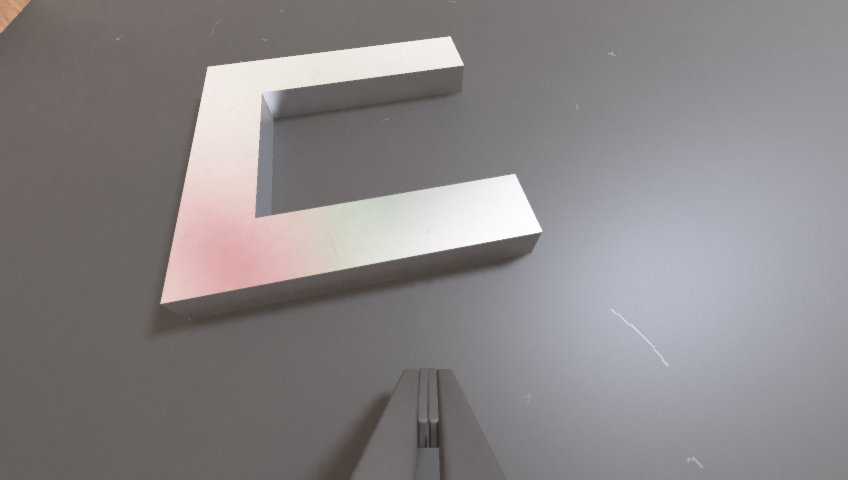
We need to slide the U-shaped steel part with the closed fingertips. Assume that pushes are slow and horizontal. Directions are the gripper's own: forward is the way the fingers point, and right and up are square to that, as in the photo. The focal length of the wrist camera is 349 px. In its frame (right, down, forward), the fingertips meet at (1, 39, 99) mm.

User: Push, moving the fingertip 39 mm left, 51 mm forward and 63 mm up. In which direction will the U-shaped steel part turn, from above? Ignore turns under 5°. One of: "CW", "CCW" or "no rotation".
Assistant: no rotation
